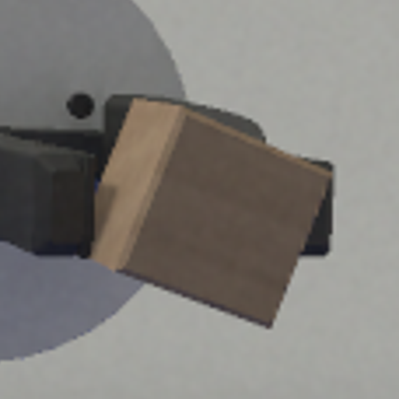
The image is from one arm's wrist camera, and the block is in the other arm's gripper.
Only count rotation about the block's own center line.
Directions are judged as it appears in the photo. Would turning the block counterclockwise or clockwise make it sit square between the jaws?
counterclockwise
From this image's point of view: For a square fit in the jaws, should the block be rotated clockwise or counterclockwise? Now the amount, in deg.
counterclockwise, 21 degrees
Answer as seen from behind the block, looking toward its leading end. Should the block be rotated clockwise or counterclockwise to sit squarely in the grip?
clockwise
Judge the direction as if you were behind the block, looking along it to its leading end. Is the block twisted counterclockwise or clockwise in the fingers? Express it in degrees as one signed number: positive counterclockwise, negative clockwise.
+21
